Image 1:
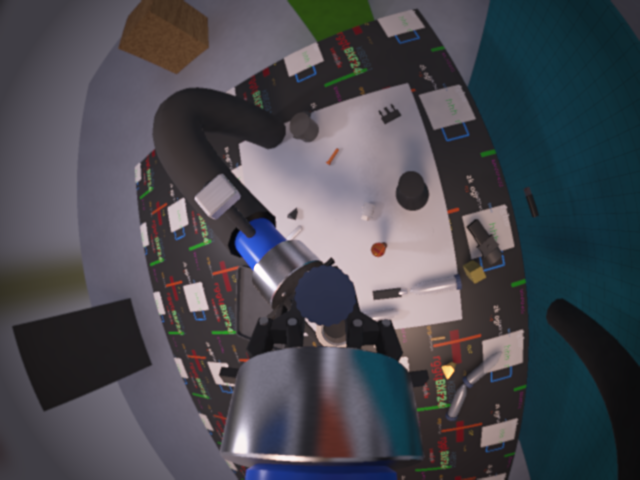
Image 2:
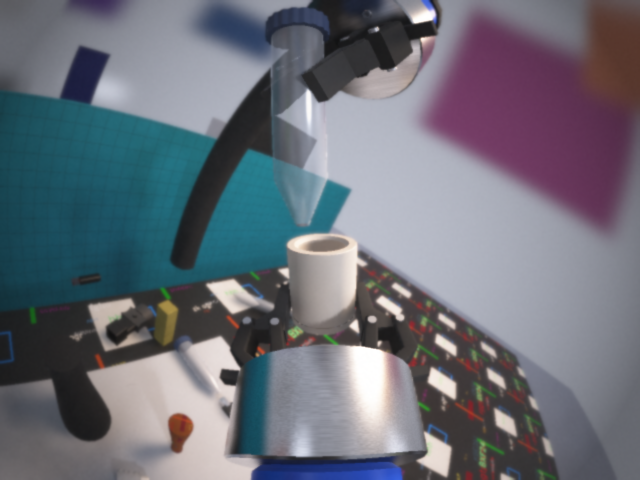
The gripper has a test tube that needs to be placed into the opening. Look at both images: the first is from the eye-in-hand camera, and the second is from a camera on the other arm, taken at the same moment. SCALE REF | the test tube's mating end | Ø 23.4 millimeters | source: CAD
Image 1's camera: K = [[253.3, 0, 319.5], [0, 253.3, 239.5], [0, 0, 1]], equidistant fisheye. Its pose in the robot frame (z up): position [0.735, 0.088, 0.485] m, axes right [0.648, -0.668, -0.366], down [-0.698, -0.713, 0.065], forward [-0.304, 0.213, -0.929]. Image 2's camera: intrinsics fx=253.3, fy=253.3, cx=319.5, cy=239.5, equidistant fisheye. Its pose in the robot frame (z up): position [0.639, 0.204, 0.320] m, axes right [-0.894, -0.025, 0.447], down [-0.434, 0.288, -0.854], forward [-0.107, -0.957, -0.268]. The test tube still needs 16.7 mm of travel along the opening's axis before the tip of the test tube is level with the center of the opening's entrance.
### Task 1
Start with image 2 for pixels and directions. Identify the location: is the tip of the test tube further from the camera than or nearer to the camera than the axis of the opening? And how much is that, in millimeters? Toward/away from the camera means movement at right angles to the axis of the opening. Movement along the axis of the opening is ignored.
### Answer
Nearer, 25.3 mm
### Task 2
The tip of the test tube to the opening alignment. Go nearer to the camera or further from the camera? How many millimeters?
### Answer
Further, 25.3 mm
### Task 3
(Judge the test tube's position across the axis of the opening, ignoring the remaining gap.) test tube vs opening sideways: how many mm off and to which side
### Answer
9.4 mm, left
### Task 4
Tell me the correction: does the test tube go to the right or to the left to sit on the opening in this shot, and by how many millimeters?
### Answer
To the right, 9.4 millimeters
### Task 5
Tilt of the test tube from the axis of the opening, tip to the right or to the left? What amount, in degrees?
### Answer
0°
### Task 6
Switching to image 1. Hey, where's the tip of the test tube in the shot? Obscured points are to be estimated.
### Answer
[325, 302]
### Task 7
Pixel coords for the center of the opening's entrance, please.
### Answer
[337, 329]
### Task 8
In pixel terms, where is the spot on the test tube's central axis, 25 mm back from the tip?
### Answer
[325, 301]
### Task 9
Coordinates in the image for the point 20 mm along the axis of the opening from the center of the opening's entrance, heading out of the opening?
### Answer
[339, 331]
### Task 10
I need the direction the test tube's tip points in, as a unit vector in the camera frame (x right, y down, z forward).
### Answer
[0.02, 0.27, 0.96]
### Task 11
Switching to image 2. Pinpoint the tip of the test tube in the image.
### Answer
[302, 225]
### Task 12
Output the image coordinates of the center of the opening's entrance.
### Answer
[321, 242]
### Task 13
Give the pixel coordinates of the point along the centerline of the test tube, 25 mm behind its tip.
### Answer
[300, 169]
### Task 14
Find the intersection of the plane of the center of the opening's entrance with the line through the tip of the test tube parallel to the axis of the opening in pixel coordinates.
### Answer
[304, 259]
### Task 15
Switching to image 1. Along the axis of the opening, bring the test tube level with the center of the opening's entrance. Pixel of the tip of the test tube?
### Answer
[325, 302]
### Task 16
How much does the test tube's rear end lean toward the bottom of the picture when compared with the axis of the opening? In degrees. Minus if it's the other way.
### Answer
0
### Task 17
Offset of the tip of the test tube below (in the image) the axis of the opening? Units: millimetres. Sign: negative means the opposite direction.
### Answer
-24.5
